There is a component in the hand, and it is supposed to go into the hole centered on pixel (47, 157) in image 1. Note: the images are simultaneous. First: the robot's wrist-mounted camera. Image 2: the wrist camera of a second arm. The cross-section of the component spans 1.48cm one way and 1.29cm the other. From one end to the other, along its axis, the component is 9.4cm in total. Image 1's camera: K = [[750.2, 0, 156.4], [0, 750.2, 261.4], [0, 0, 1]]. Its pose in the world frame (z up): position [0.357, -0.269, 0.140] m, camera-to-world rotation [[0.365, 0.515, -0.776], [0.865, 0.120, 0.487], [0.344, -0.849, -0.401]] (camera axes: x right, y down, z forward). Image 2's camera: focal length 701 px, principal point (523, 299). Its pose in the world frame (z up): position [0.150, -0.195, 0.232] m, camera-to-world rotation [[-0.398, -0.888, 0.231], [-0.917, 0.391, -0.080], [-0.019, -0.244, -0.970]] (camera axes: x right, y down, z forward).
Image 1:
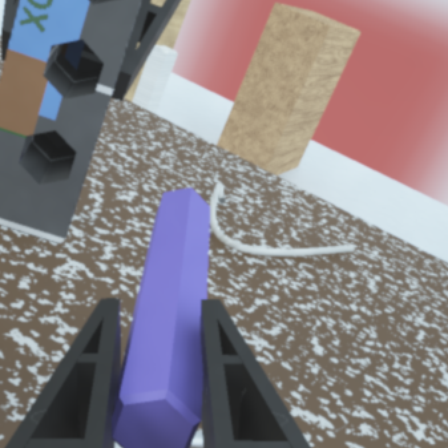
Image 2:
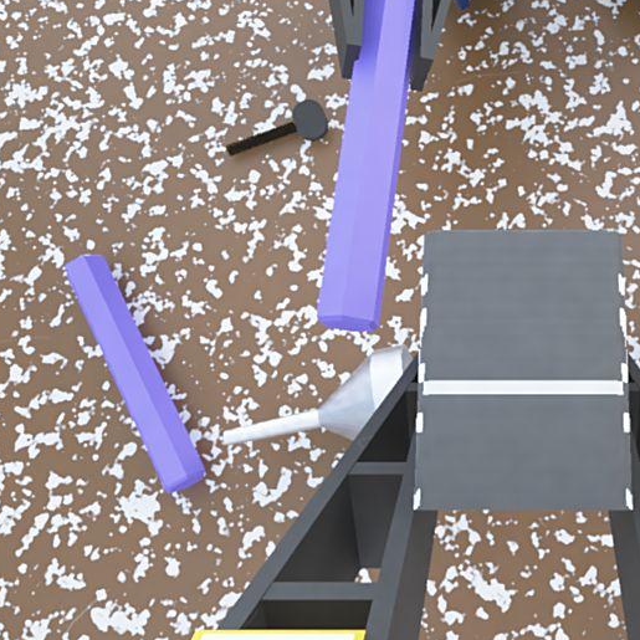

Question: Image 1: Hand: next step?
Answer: Swing the component's tail end 4° right, pivoting on its tip. Shift the component 3.7 cm left and 0.7 cm to the near side. Then push it straight in.
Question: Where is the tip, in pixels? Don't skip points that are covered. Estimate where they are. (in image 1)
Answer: (182, 211)
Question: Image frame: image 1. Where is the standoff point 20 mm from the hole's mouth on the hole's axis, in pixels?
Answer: (35, 183)
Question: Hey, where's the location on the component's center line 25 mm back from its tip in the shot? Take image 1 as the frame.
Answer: (177, 249)
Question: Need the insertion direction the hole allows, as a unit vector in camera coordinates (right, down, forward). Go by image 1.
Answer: [0.01, -0.42, 0.91]
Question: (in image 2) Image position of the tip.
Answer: (347, 326)
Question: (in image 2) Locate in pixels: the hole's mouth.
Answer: (510, 329)
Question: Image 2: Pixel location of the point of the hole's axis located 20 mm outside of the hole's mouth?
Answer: (510, 246)
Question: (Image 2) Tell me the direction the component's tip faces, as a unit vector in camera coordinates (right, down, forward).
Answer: [-0.07, 0.96, -0.26]
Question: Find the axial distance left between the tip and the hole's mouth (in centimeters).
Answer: 0.1
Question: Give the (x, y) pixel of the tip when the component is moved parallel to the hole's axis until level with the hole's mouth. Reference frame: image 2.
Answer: (347, 331)
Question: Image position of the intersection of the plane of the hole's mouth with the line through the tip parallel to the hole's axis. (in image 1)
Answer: (182, 209)
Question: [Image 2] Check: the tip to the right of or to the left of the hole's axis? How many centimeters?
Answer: 3.7 cm left
